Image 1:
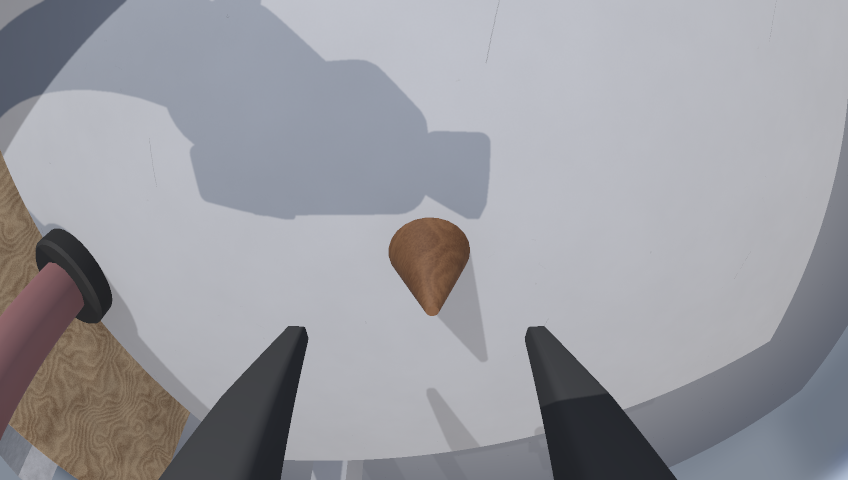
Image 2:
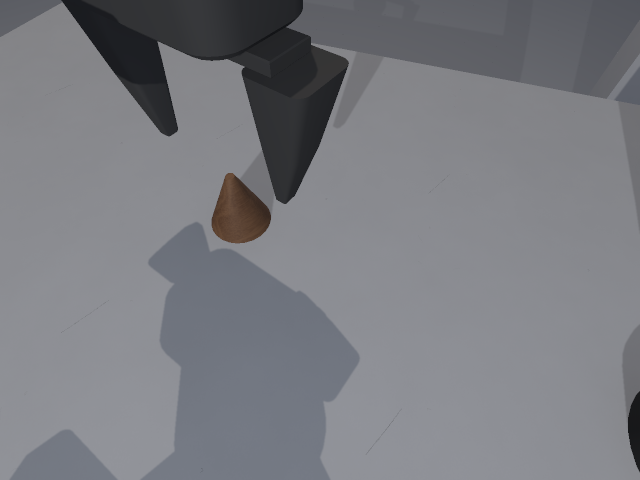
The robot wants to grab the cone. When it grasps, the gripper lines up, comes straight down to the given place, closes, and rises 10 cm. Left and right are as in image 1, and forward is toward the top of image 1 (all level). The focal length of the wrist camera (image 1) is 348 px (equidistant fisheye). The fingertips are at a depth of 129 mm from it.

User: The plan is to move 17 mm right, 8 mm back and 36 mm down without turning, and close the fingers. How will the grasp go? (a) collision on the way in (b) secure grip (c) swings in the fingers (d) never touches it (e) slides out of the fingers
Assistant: b
